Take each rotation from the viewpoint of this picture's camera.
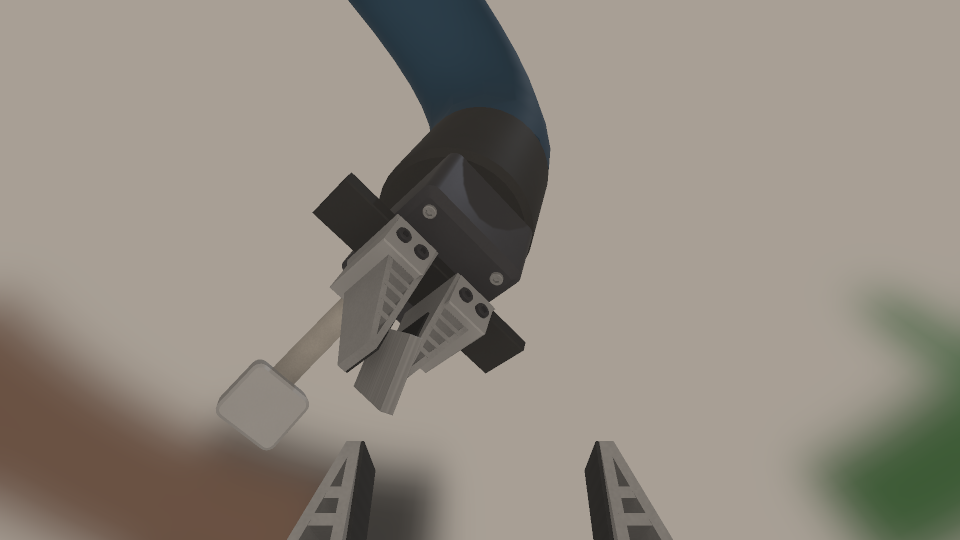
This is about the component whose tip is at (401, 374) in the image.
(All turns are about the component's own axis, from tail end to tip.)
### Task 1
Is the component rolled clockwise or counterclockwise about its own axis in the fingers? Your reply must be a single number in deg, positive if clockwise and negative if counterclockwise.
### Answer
-20.0
